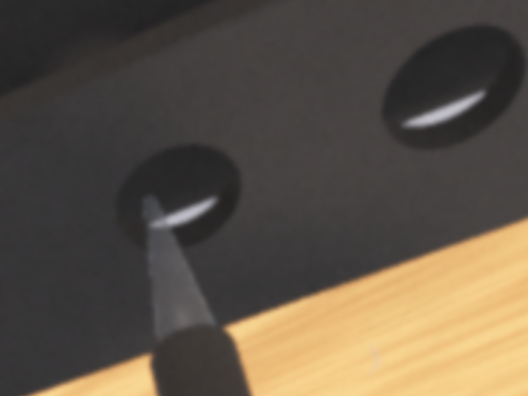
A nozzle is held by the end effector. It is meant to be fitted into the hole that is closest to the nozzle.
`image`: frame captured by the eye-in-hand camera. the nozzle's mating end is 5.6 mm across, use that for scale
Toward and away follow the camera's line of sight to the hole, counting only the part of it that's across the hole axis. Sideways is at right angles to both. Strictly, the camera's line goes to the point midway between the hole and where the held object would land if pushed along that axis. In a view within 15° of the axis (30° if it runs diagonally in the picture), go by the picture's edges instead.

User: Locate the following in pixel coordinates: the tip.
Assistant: x=149, y=200

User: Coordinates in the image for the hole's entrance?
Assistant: x=177, y=199

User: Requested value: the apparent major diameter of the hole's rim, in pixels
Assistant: 133 px

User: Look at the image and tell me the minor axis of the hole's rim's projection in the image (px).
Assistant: 99 px

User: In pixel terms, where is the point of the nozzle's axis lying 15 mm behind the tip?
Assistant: x=175, y=295

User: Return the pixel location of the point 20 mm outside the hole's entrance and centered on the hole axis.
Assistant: x=217, y=329

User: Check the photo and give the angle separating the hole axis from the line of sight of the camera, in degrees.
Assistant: 37.5 deg

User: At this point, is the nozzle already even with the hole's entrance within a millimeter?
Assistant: Yes

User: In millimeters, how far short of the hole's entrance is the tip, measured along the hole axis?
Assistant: 0.2 mm

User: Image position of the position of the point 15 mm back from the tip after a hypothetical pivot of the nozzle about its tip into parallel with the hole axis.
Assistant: x=176, y=294

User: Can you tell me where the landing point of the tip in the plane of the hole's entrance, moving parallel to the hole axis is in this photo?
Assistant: x=149, y=199

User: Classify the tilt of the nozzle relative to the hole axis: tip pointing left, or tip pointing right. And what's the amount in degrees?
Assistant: Right, 0.2 deg

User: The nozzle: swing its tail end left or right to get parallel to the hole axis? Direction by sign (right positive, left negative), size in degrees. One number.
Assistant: +0.2

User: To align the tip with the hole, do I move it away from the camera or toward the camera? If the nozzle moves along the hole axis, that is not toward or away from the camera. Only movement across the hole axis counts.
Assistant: Away

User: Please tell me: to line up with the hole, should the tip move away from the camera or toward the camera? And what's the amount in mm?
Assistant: Away, 1.3 mm
